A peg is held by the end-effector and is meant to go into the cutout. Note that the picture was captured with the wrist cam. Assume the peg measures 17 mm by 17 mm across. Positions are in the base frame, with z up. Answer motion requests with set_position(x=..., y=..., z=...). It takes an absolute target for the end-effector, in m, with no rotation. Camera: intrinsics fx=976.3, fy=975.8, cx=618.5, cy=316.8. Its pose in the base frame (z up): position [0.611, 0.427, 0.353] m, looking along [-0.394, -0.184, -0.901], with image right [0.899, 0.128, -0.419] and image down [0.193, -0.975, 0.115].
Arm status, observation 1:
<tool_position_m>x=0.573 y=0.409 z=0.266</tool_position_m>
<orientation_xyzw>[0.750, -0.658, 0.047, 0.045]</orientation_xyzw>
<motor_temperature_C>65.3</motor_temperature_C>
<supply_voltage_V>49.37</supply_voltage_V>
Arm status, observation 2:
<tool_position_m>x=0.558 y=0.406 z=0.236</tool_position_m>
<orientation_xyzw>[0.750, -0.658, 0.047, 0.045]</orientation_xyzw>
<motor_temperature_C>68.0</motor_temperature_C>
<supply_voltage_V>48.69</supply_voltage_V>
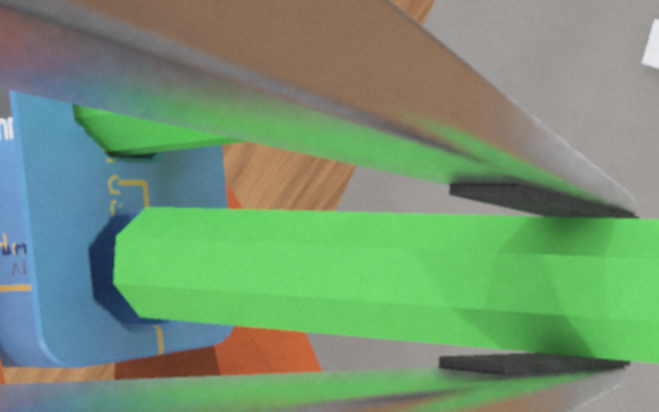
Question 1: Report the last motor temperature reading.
68.0 C
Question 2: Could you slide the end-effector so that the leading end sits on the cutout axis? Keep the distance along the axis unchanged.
set_position(x=0.558, y=0.405, z=0.231)
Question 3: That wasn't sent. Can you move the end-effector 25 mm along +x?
set_position(x=0.583, y=0.406, z=0.236)
